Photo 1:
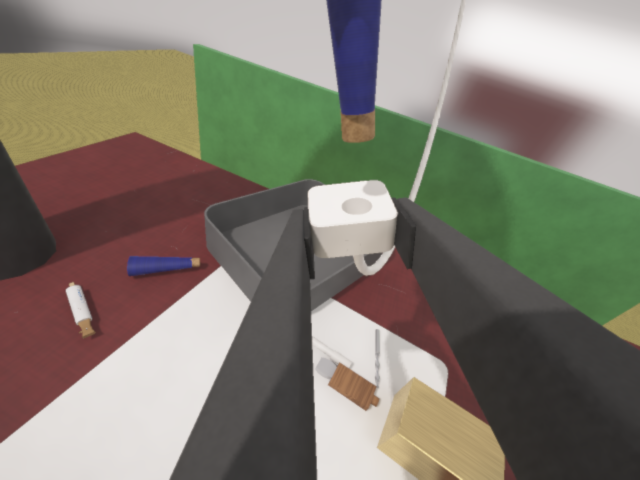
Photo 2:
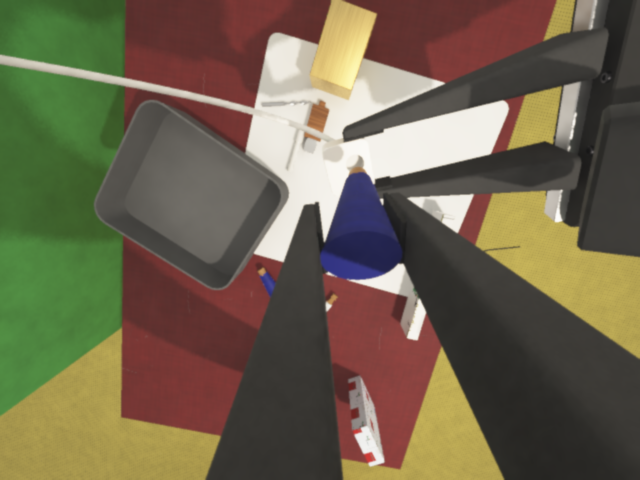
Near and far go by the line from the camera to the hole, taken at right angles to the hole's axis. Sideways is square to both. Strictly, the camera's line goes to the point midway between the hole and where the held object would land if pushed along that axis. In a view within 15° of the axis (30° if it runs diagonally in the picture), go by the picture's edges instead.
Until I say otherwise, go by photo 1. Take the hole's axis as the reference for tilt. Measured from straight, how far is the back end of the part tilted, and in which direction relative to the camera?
7°, away from the camera
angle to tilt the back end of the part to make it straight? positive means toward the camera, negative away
+7°
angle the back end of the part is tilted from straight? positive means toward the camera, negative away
-7°
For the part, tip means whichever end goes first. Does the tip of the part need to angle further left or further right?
Further left
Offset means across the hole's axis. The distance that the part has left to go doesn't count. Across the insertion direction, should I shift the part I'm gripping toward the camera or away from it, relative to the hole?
I should shift it toward the camera.
